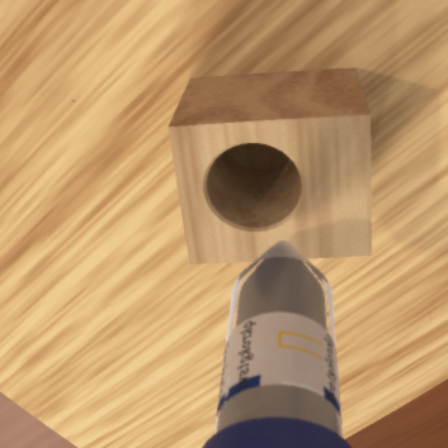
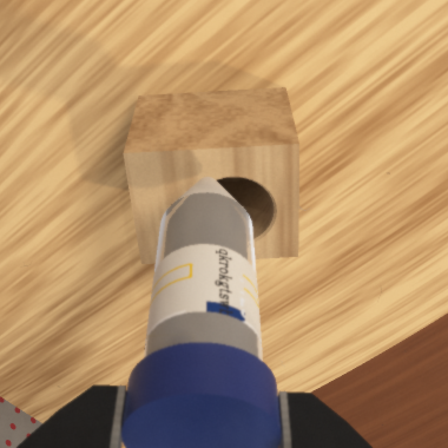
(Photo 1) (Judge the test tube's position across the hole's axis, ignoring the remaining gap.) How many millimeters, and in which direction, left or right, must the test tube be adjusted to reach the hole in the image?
9.4 mm, left
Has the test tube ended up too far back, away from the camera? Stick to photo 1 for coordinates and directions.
Yes
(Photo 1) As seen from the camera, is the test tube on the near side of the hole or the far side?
far
